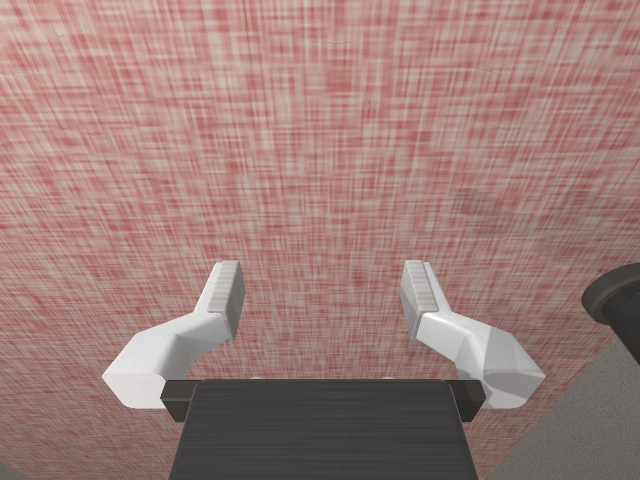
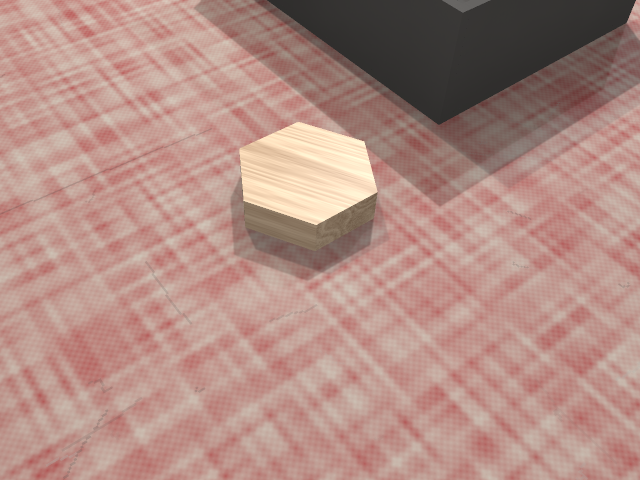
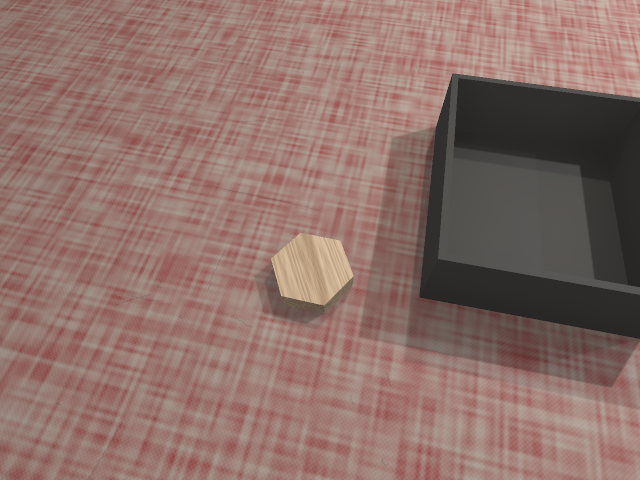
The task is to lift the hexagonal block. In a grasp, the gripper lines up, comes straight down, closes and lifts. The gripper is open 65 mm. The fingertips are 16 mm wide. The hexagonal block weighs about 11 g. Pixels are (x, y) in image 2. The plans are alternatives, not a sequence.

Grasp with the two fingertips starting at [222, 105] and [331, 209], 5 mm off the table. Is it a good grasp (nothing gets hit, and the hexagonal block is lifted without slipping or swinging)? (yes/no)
no

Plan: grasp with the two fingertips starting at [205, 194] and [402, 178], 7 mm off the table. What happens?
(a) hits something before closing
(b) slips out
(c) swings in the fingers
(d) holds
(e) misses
d

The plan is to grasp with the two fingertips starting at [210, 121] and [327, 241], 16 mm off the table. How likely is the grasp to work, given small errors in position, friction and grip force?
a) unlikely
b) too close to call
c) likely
a

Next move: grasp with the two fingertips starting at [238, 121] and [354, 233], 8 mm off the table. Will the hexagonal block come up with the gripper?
Yes

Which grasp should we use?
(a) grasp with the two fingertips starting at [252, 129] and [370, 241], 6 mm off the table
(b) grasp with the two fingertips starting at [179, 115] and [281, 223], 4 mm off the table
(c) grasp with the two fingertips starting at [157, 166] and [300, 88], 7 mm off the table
(a)

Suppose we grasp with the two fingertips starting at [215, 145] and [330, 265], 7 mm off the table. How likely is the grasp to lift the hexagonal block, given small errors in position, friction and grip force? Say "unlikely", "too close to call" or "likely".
likely
